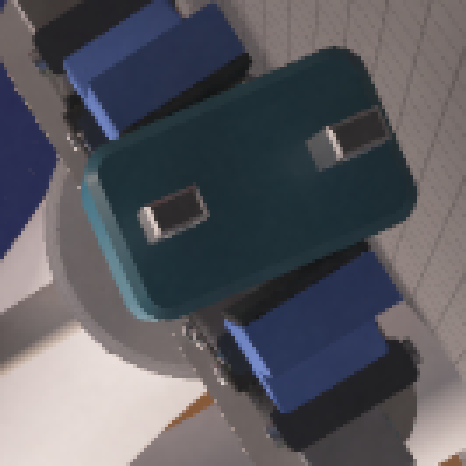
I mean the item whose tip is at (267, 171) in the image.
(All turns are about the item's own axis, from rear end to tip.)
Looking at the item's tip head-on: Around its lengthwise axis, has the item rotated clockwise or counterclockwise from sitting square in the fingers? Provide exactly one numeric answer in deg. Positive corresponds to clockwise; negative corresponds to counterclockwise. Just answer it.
+9

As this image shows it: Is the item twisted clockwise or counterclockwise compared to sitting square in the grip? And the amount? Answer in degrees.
Clockwise, 9°
